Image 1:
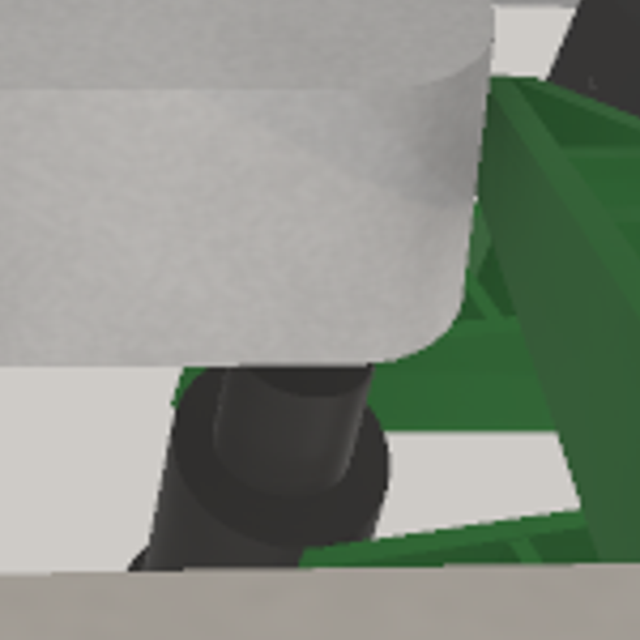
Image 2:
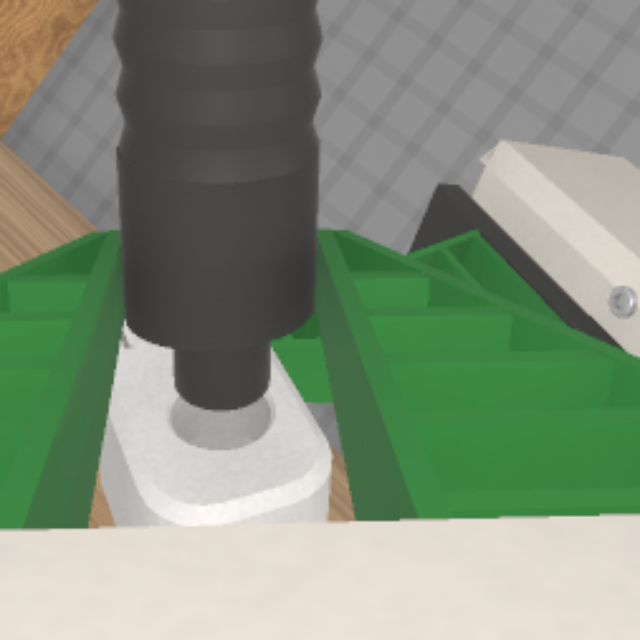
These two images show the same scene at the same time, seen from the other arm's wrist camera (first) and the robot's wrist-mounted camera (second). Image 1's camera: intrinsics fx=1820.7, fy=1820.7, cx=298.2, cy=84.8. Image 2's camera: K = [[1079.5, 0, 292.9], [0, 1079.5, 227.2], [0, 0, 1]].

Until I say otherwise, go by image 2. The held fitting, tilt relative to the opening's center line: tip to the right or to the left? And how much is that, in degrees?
0 degrees

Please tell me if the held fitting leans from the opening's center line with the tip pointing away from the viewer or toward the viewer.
toward

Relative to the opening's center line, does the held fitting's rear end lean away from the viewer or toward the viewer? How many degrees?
away, 9 degrees

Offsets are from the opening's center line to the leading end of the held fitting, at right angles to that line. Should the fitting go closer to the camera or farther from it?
Farther

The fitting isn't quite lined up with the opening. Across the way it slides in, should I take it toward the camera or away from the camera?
away
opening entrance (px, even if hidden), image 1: x=236, y=272
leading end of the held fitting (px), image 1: x=304, y=349
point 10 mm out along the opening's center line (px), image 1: x=233, y=384
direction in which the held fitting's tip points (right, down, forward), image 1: [0.18, -0.83, -0.53]
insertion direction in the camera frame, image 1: [0.04, -0.81, -0.59]
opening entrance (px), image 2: x=220, y=410
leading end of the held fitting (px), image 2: x=222, y=384
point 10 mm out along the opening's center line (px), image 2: x=220, y=340
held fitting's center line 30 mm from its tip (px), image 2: x=219, y=103
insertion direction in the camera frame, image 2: [-0.03, 0.83, 0.56]
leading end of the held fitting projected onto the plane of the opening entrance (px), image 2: x=222, y=443
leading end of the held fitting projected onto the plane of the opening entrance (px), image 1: x=310, y=256

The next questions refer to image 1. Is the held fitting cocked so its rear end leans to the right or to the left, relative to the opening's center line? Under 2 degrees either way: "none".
left

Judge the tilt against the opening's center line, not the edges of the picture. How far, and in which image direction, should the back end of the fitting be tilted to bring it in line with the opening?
8° to the right

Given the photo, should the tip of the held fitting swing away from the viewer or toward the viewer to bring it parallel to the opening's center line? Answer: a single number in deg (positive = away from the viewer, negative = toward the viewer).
-3

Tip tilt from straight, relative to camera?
3° away from the camera.
